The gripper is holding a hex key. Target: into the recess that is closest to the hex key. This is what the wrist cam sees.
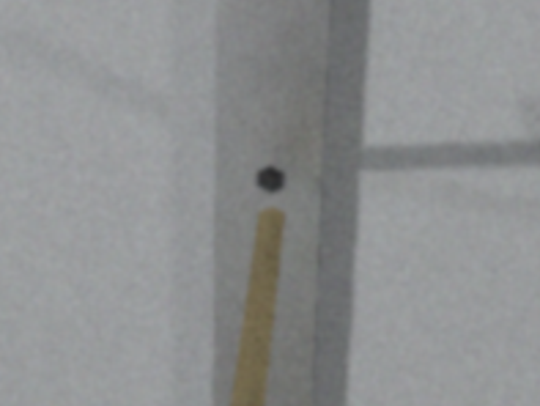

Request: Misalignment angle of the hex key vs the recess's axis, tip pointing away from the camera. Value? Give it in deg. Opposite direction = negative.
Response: -3.6
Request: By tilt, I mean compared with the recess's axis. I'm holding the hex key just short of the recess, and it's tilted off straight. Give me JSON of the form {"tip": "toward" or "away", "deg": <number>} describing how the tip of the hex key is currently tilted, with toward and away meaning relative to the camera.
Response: {"tip": "toward", "deg": 3.6}
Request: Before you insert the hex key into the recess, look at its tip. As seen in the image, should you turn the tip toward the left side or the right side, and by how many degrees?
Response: The right side, 4.0 degrees
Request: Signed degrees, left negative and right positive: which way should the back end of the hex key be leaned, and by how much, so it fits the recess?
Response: -4.0°
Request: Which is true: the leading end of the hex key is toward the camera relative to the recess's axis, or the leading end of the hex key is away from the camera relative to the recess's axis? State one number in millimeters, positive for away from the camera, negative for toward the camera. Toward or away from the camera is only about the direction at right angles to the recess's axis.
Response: 1
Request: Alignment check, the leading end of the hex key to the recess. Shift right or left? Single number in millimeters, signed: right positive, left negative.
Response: -2
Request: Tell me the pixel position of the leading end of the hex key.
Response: (271, 217)
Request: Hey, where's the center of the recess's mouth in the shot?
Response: (270, 180)
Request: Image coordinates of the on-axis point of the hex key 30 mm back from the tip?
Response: (255, 349)
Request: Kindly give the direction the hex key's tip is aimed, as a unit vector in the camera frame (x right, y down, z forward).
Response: [-0.06, -0.40, 0.91]
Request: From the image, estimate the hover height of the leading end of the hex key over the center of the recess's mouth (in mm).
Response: 9 mm
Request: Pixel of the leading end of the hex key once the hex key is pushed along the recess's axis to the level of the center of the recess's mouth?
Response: (278, 189)
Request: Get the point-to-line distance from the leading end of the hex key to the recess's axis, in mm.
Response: 2 mm
